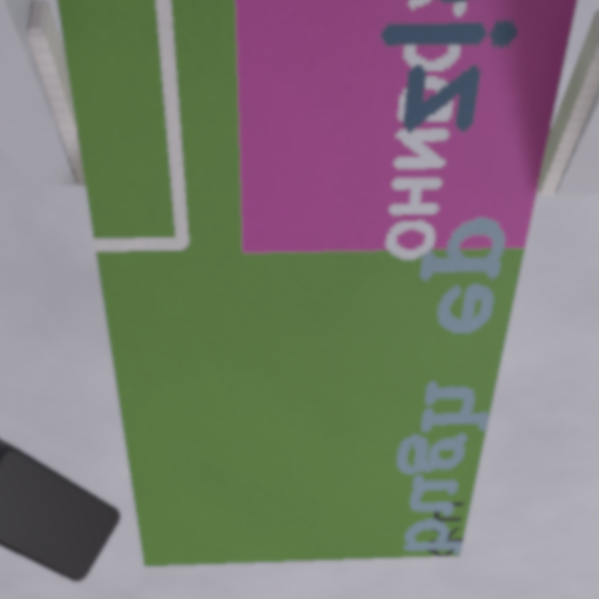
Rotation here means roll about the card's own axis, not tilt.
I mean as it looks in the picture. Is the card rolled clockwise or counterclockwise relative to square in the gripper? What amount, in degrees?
Counterclockwise, 5°

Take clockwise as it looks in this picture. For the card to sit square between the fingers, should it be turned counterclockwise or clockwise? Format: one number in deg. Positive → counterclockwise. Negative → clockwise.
-5

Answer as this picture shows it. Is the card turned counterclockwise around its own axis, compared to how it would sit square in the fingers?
Yes

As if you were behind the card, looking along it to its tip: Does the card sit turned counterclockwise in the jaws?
Yes
